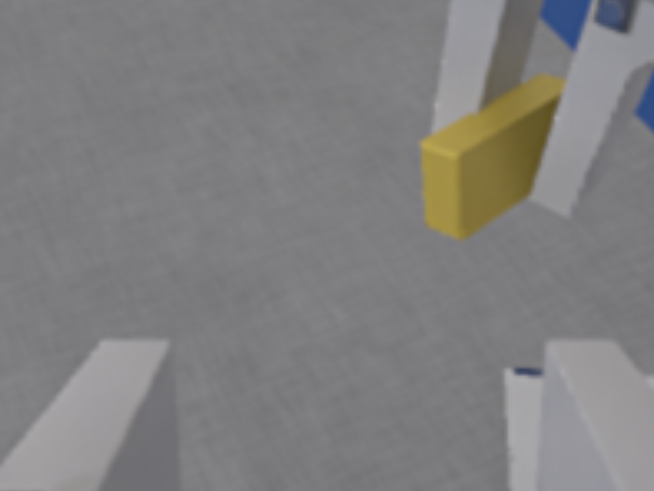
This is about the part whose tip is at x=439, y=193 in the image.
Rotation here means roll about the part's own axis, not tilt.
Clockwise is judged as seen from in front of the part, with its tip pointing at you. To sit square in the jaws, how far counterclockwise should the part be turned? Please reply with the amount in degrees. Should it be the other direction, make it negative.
-16
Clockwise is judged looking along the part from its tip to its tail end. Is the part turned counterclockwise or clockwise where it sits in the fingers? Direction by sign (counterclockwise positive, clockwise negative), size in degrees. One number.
16
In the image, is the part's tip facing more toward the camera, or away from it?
Toward
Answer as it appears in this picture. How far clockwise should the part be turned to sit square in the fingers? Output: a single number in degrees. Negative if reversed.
16
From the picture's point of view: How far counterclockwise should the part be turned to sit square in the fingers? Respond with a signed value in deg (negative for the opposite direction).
-16
